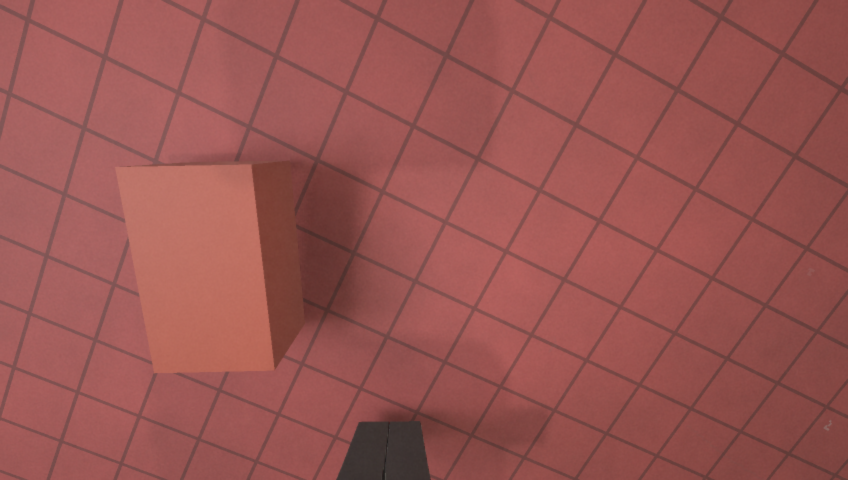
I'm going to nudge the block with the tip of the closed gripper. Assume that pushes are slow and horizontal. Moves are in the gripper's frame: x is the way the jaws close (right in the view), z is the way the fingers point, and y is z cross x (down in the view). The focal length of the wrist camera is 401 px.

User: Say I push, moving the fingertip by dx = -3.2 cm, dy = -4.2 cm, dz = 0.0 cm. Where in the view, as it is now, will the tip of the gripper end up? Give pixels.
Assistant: (278, 317)

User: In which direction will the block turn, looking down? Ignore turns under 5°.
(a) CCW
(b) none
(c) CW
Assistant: b
